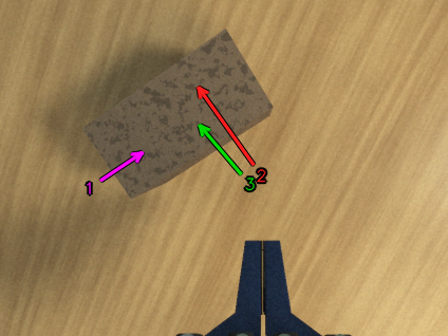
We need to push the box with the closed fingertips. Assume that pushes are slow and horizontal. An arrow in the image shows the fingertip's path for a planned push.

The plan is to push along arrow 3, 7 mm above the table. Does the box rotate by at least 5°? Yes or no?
No
